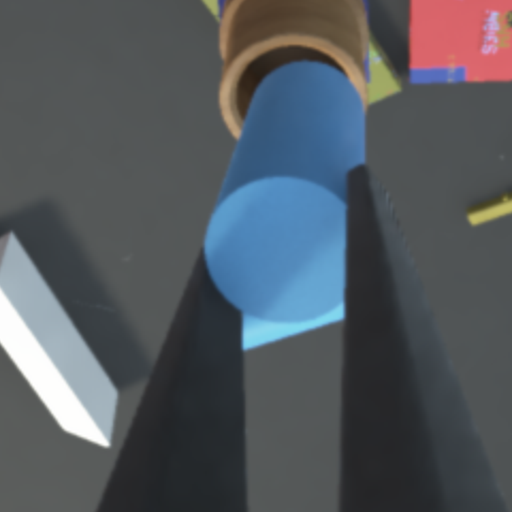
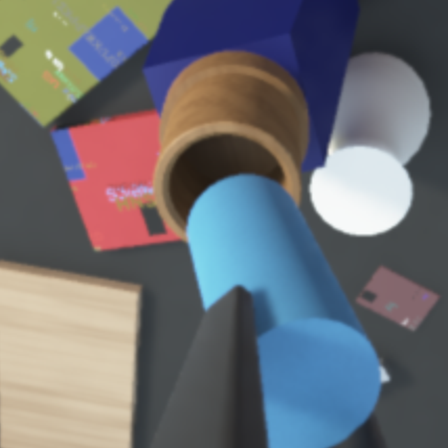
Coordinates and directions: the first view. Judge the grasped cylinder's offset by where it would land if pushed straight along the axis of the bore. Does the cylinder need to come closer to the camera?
No.
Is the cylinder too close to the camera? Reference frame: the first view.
Yes.
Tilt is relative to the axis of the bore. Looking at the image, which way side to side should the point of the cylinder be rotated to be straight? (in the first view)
Left
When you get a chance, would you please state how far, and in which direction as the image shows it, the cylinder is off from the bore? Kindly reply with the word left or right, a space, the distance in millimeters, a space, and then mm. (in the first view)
right 2.7 mm
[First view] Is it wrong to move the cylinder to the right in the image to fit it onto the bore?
Yes
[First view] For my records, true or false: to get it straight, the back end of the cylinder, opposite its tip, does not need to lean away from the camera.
False
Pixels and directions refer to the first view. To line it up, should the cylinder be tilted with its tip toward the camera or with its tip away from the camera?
Tilt it 12° with its tip toward the camera.
